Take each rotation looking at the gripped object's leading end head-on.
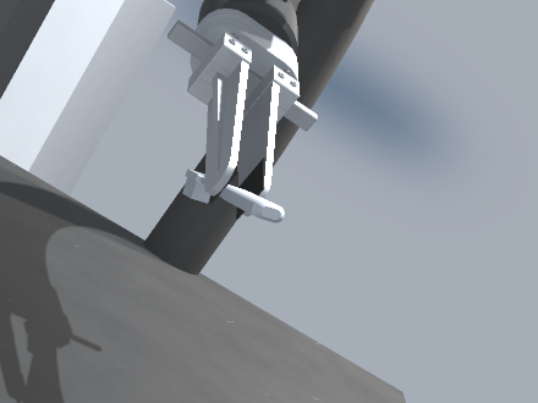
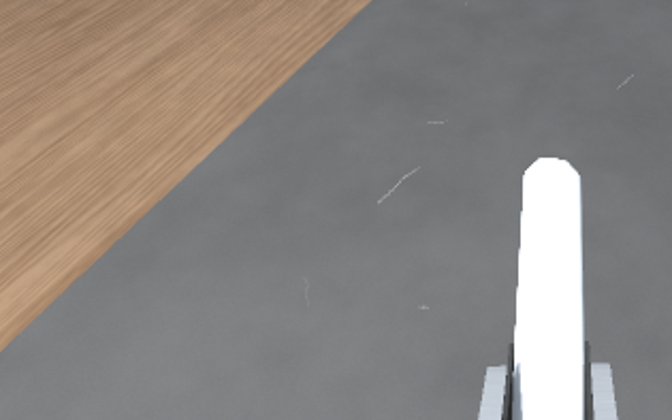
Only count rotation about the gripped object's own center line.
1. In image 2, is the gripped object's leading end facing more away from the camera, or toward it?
Away

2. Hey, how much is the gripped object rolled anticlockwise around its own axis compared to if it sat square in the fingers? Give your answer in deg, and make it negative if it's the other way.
14
